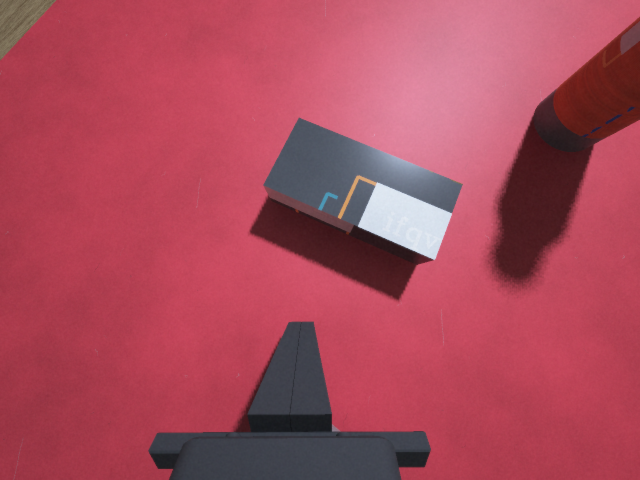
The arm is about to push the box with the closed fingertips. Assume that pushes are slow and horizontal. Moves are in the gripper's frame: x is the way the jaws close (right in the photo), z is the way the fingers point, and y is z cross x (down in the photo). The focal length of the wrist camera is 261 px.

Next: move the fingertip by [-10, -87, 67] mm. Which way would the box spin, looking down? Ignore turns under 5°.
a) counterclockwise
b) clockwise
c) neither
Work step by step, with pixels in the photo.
The push goes from [301, 325] to [286, 137].
In the photo, it goes mostly up.
The center of mass is at [359, 193].
The push's line passes left of the center of mass.
Pushing up, left of the center of mass, turns it clockwise.
Answer: b

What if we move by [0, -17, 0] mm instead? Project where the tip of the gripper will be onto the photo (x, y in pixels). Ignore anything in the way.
[300, 299]
